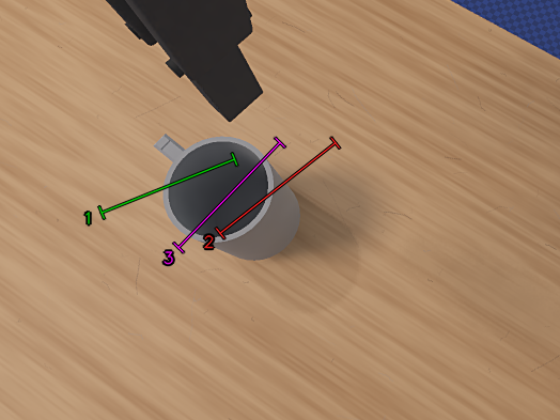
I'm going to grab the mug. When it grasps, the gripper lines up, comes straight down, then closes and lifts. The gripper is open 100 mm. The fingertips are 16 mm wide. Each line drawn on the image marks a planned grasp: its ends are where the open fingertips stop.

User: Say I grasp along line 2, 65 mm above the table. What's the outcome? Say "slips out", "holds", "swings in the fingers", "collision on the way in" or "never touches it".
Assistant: collision on the way in
